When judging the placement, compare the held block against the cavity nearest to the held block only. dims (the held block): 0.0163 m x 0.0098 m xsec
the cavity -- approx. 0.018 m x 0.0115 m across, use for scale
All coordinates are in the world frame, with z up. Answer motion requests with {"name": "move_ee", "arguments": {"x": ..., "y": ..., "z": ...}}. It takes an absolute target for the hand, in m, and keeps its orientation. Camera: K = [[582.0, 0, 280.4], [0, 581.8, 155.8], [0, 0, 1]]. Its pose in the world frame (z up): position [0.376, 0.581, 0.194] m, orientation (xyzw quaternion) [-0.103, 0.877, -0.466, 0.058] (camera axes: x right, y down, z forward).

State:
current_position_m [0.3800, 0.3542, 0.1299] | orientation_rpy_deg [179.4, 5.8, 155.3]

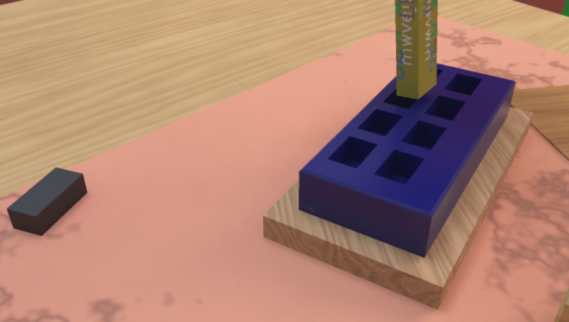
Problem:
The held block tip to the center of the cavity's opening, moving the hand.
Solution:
{"name": "move_ee", "arguments": {"x": 0.3848, "y": 0.3565, "z": 0.1276}}
